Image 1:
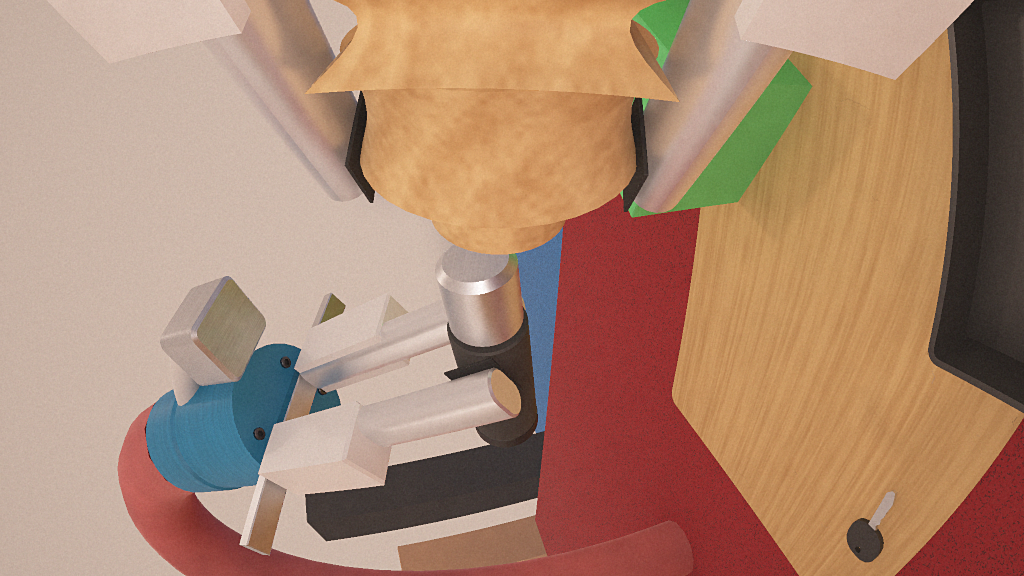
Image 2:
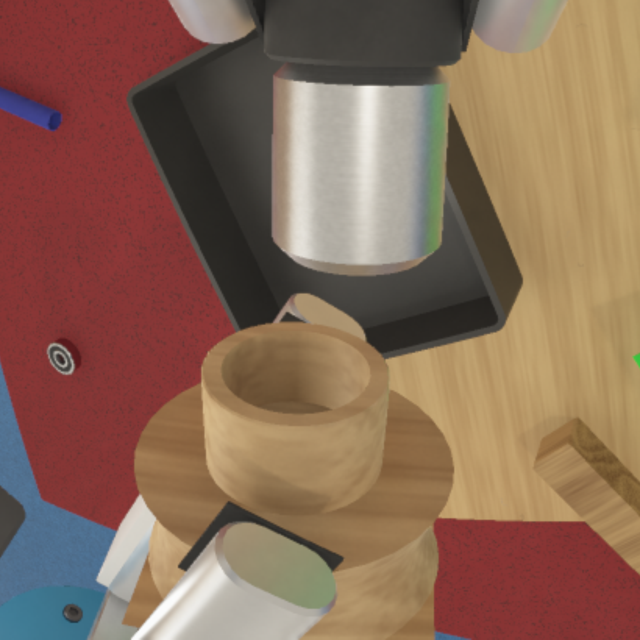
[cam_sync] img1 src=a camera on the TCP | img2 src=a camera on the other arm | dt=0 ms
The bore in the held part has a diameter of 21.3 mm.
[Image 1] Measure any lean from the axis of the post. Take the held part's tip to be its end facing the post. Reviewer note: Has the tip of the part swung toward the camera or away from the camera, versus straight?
The tip has swung 4° away from the camera.

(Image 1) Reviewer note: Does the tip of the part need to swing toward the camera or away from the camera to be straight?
The tip needs to swing 4° toward the camera.

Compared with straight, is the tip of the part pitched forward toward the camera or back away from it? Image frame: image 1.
The tip is pitched back away from the camera.

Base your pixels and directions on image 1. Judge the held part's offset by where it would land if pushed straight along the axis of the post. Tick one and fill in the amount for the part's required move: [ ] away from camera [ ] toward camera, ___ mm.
Away from camera, 10 mm

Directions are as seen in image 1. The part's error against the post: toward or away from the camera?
Toward

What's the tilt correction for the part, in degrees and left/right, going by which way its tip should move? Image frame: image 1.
6° right

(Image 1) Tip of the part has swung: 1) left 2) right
1

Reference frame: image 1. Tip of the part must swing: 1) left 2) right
2

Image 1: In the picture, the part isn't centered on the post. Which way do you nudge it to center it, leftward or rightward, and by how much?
Leftward, 7 mm

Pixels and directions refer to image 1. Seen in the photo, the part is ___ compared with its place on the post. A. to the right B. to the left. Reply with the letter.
A
